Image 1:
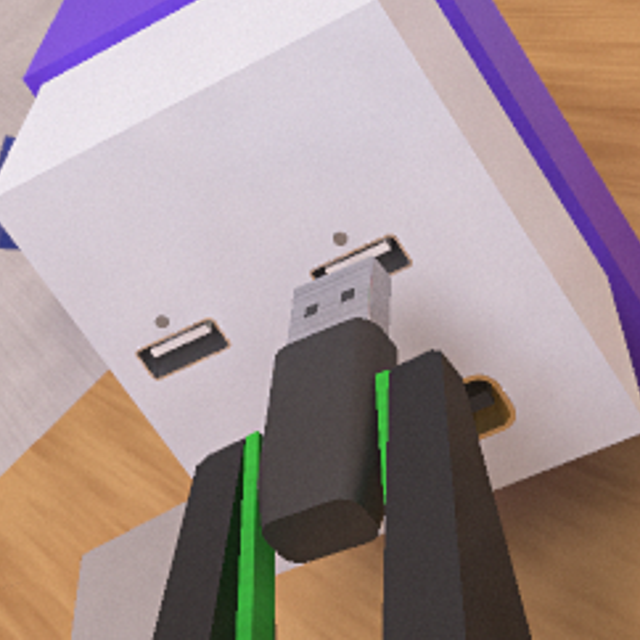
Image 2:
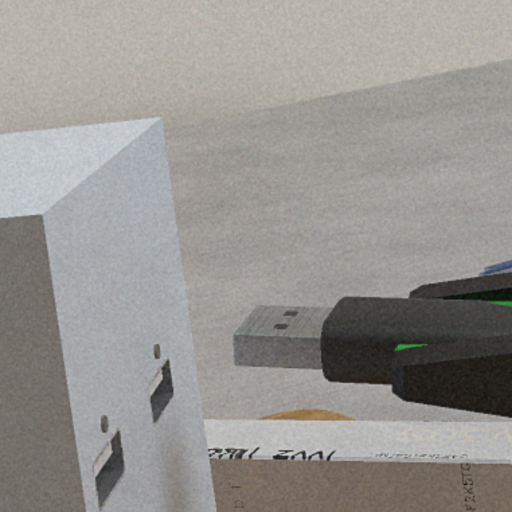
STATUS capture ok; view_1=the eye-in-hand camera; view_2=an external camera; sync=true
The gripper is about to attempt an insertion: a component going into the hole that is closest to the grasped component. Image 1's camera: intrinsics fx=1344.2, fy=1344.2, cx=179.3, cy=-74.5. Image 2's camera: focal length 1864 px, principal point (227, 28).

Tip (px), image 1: (342, 282)
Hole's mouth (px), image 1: (360, 268)
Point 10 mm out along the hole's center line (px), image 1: (360, 313)
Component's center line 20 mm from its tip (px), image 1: (331, 405)
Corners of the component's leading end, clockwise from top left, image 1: (293, 287), (373, 253), (392, 278), (312, 311)
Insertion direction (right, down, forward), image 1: [0.13, -0.35, 0.93]
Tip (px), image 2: (245, 334)
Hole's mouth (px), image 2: (161, 390)
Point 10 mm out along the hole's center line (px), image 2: (234, 385)
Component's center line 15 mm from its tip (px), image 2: (355, 339)
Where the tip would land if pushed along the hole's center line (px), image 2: (156, 342)
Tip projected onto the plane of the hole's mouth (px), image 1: (343, 229)
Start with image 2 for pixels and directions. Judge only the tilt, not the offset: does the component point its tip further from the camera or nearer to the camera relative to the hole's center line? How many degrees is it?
Further, 4°
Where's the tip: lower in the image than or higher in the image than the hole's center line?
Higher
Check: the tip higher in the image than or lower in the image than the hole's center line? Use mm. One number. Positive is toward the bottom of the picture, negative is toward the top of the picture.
-6.5
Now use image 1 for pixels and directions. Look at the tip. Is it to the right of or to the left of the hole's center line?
Left
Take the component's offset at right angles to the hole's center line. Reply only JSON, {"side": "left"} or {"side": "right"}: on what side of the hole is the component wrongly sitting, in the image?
{"side": "left"}
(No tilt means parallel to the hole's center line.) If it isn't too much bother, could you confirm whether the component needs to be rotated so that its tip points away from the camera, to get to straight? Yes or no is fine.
Yes
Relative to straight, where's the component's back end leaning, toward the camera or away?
It's leaning away from the camera.
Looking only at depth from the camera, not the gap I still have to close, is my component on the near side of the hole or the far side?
It's on the near side.
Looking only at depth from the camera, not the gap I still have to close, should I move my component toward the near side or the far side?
Toward the far side.
